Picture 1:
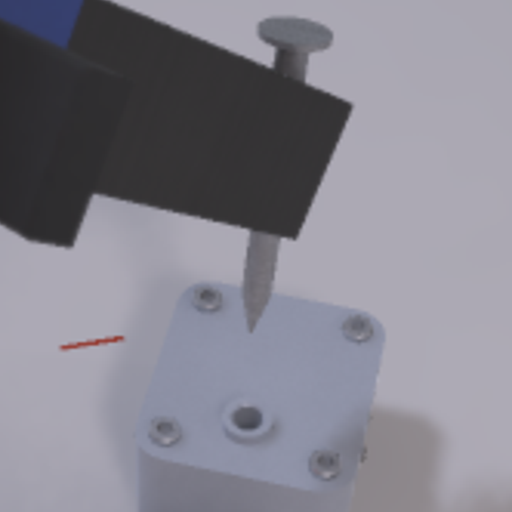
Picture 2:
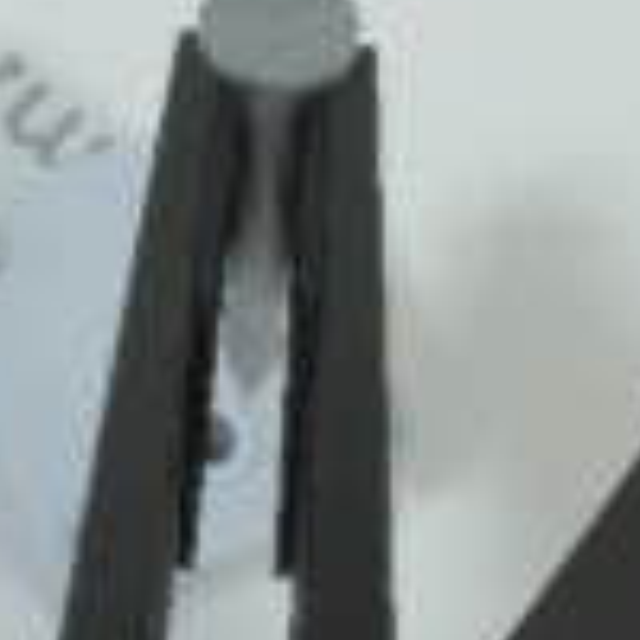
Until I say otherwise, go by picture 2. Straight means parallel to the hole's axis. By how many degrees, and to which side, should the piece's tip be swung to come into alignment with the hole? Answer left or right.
6.9 degrees, left
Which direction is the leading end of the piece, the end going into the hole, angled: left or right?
right
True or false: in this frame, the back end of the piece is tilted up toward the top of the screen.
True
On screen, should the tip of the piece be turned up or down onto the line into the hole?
up
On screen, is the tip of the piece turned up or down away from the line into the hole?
down
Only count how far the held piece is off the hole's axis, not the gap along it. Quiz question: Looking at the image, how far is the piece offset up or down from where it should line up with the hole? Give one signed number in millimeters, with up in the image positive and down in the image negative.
-1.2 mm
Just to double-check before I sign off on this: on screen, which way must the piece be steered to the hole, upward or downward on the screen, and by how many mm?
Upward, 1.2 mm
